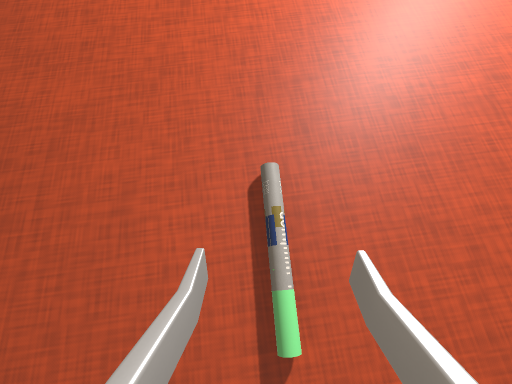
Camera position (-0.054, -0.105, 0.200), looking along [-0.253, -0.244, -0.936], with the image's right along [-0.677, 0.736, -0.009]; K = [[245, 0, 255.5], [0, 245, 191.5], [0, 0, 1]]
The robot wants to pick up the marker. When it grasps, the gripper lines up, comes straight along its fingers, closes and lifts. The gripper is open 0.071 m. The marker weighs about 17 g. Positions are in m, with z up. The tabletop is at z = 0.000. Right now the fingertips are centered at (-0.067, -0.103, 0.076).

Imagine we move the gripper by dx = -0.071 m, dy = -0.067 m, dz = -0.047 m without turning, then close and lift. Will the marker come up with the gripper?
No.

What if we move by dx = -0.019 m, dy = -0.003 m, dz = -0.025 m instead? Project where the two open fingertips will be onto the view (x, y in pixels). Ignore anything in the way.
(233, 239) and (351, 241)

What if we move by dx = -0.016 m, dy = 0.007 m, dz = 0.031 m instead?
(233, 239) and (421, 242)

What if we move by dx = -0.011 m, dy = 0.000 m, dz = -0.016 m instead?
(226, 252) and (353, 254)
